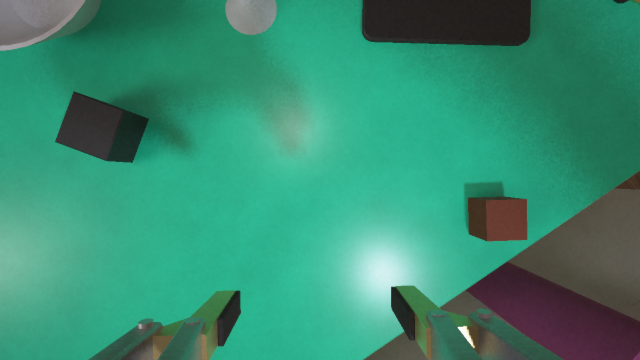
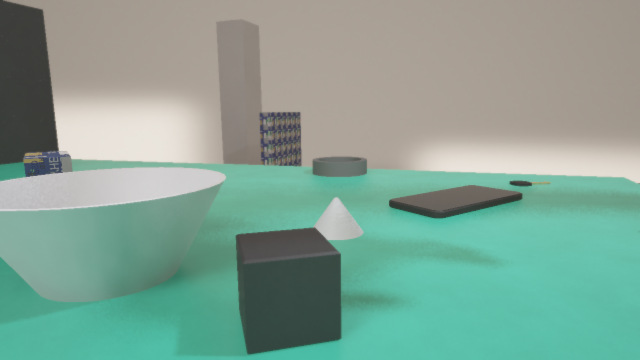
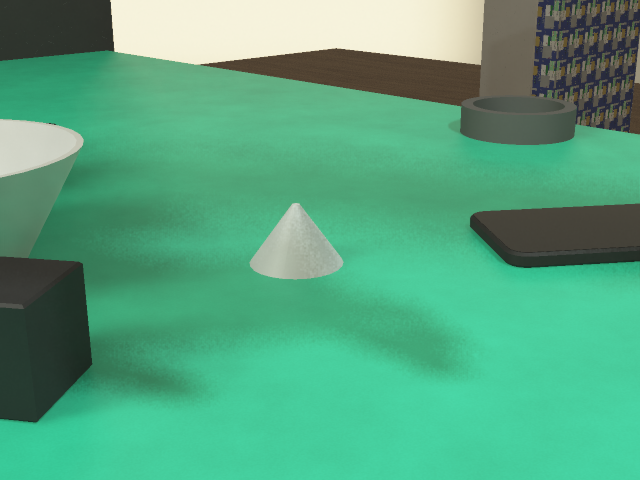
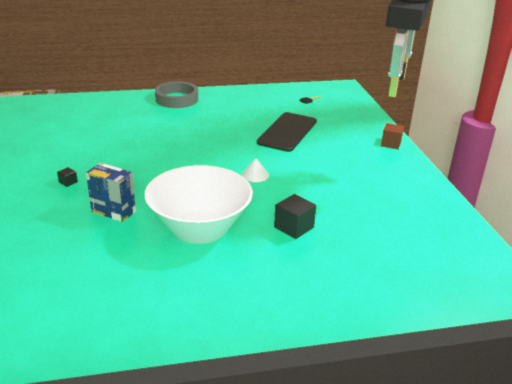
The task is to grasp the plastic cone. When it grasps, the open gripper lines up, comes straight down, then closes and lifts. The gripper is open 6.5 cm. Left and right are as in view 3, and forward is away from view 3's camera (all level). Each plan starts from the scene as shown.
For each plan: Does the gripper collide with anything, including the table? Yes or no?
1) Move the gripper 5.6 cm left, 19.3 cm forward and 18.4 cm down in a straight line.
Yes
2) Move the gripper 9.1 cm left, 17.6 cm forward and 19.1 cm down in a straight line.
Yes
